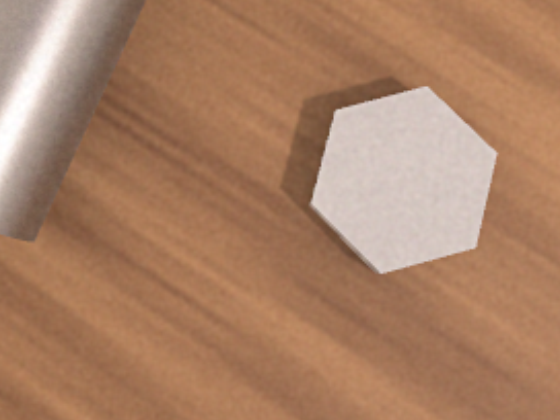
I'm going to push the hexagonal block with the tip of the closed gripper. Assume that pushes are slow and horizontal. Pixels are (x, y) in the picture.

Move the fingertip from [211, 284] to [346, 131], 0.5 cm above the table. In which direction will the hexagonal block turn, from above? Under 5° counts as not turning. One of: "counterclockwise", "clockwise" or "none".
clockwise
